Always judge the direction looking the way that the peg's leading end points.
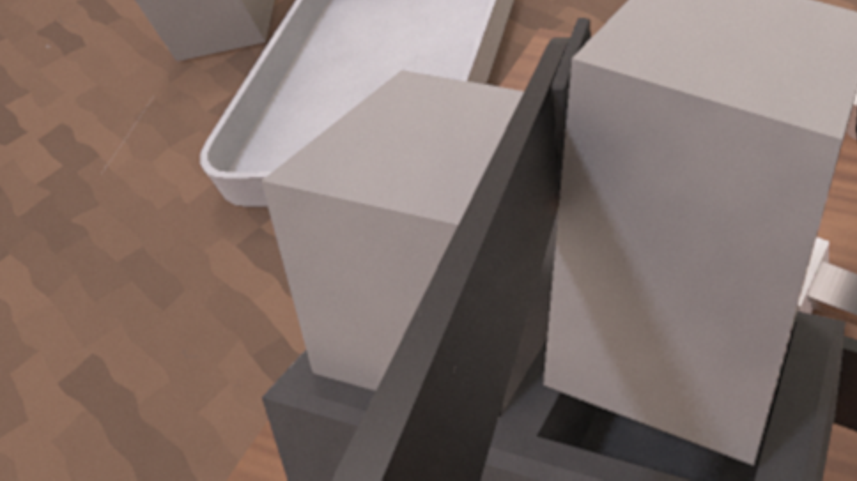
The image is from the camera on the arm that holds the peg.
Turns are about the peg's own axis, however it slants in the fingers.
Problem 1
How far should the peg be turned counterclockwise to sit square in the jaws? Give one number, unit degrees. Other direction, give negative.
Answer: 15
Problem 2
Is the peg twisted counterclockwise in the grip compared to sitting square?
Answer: no
